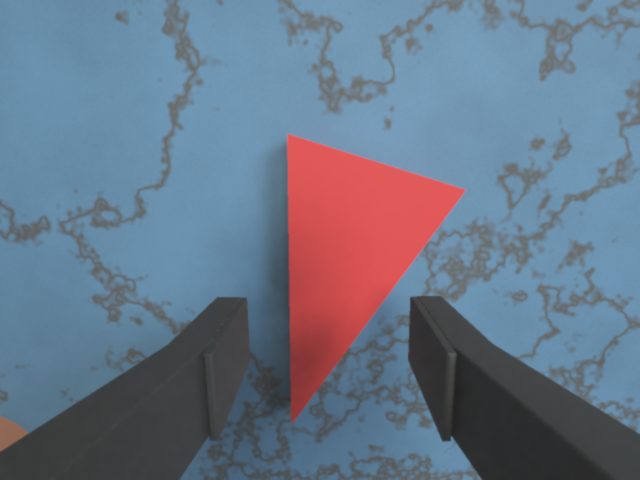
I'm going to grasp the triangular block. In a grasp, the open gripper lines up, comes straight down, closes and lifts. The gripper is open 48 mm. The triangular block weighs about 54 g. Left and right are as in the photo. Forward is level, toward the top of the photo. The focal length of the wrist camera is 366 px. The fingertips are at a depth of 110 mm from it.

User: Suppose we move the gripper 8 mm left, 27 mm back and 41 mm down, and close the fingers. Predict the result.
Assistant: It's held firmly, and lifts cleanly.

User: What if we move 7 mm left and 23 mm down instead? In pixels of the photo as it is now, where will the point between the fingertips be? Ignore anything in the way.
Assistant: (308, 301)
